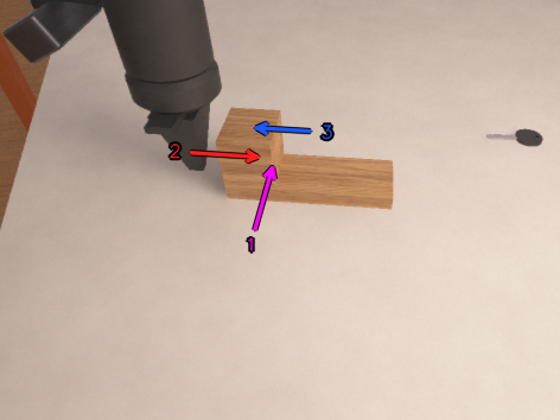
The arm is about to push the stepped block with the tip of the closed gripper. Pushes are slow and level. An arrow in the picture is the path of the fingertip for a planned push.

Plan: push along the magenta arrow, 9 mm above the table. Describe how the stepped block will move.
It slides, and turns clockwise by about 25° (seen from above).
